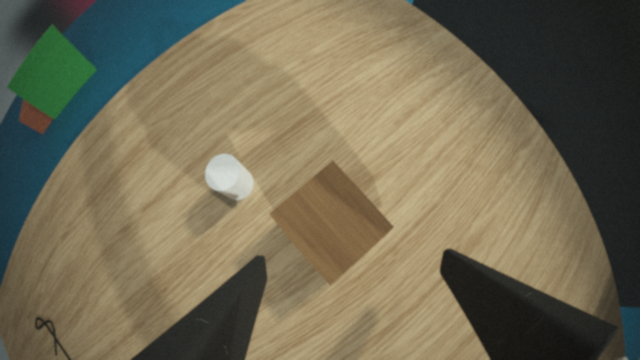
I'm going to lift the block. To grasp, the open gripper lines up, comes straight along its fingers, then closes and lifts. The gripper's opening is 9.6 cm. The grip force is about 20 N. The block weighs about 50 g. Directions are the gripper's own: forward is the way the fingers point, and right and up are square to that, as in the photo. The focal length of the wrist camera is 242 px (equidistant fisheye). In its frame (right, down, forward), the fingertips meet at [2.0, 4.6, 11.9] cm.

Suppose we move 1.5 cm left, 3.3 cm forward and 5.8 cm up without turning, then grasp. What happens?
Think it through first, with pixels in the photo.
Open fingertips: [248, 152] and [405, 151]
Their height above the table: 3.2 cm
Way in: clear.
The fingers overlap it by 0.7 cm from their tips.
They meet a corner or a slope.
That's too steep for friction to hold.
Answer: It slips out as the fingers close.

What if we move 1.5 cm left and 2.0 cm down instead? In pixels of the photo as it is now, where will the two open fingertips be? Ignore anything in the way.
[245, 295] and [412, 293]
